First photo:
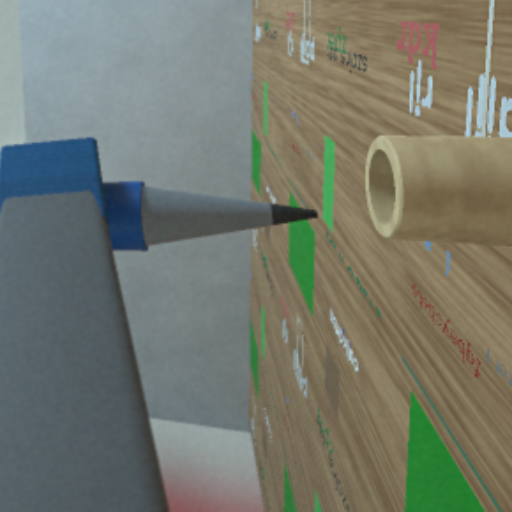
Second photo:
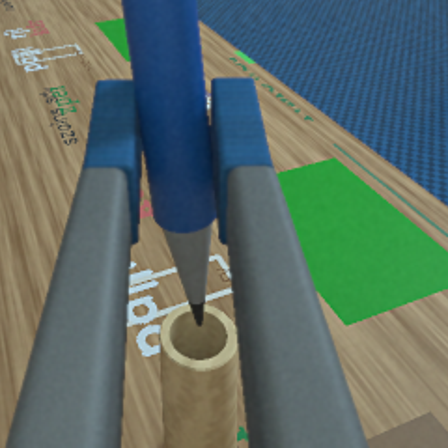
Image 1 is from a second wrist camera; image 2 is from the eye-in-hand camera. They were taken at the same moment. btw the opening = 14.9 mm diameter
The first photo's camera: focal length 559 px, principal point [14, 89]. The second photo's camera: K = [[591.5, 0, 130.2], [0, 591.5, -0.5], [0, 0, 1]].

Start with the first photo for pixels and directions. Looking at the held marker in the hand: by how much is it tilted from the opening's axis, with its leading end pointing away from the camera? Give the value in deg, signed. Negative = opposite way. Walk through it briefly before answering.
If it were straight, the held marker would be seen about 78° from end-on
It's seen about 81° from end-on
Its tail end leans 81 - 78 = 3° away from the camera, so its leading end points towards the camera
Answer: -3

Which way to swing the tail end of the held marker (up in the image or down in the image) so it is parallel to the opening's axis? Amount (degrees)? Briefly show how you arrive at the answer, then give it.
Leading end at [316, 213]
30 mm back along its center line: [156, 215]
If it were straight, that would be at [155, 206]
The difference has a component of 9.2 px down in the image
At about 4.9 px/mm, that's 9.2 / 4.9 = 1.9 mm
Its tail end leans asin(1.9 / 30) = 4° that way, so its leading end points up in the image
Answer: 4 deg up

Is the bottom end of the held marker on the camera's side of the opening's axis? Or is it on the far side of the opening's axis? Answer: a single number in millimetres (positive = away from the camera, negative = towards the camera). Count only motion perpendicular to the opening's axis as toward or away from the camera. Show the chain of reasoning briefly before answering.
The first photo: leading end at [316, 213], opening at [381, 186]
The second photo: leading end at [199, 323], opening at [198, 334]
Let g be the gap along the axis, d the offset away from the first photo's camera, and s the offset downward in the first photo
s ≈ 5.8 mm
In the first photo it looks 10.6 mm out along the axis: 0.96 g + 0.29 d - 0.01 s = 10.6
In the second photo it looks 0.4 mm across the axis (right is positive): -0.68 d - 0.73 s = 0.4
Solving: g = 13.2 mm, d = -6.8 mm
Answer: -6.8
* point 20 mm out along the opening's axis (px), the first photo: [271, 182]
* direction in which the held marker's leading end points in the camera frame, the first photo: [0.94, -0.08, -0.32]
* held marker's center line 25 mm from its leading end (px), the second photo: [188, 237]
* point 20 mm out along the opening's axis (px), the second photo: [197, 272]
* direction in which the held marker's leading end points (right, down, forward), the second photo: [0.13, 0.94, 0.31]
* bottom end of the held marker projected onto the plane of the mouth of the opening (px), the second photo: [200, 365]
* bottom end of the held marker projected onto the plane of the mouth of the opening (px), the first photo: [396, 217]

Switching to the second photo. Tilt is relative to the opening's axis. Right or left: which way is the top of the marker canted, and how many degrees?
Left, 5 degrees
